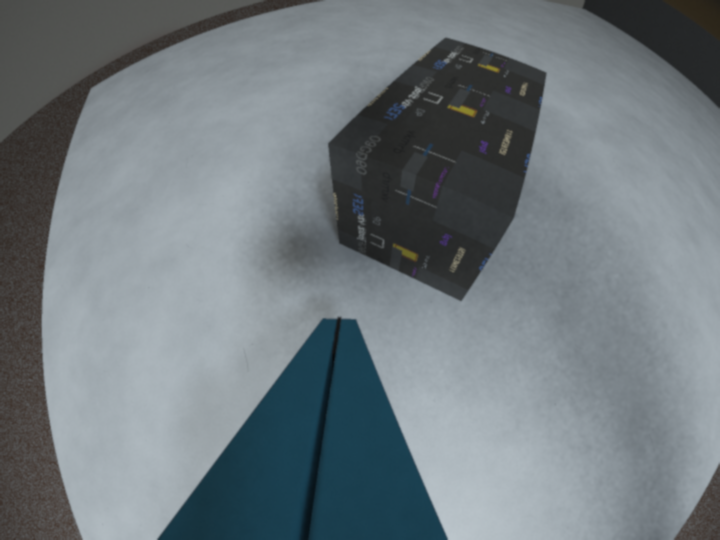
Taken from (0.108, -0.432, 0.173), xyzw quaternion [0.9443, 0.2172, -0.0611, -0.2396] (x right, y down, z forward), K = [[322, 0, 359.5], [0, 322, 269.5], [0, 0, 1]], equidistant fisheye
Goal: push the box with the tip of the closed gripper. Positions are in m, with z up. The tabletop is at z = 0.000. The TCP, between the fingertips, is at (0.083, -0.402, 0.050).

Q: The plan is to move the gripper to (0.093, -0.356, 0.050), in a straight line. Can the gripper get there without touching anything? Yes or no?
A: Yes
